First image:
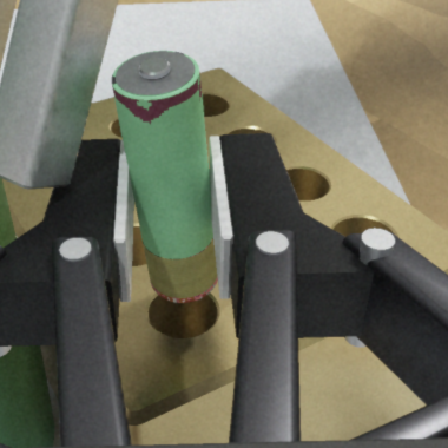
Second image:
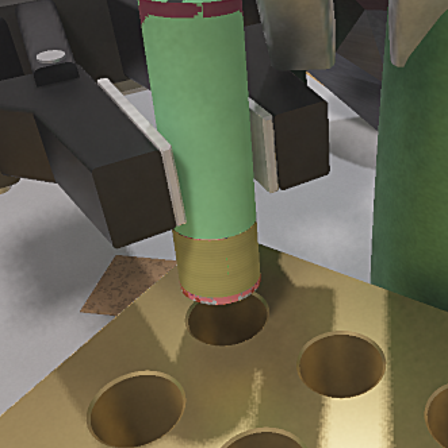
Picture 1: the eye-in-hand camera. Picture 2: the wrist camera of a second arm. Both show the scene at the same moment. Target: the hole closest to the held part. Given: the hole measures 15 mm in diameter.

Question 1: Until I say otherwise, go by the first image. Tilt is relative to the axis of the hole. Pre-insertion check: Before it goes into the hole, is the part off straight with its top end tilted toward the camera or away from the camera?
Its top end is tilted 5.7° toward the camera.
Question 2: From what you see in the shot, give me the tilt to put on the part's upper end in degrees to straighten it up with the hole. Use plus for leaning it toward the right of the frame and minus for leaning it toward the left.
4.6°
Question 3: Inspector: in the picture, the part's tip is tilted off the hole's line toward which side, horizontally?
Right
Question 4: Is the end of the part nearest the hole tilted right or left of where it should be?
right
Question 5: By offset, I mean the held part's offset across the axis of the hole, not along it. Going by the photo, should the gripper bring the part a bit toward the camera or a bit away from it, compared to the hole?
A bit toward the camera, 0.7 mm.
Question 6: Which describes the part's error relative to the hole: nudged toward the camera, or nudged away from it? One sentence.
It's nudged away from the camera.
